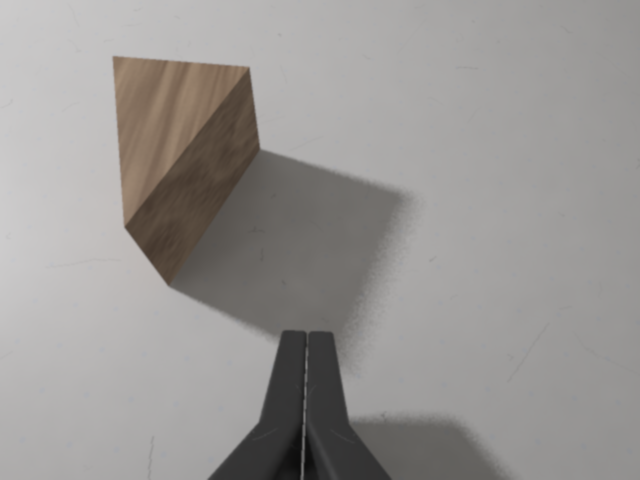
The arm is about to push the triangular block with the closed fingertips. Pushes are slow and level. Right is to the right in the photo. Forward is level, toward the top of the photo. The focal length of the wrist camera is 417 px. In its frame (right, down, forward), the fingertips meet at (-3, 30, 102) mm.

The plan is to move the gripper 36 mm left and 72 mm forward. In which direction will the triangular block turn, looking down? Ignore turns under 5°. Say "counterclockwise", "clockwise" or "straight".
counterclockwise

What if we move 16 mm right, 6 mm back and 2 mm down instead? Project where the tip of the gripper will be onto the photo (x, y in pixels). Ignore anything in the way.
(374, 387)
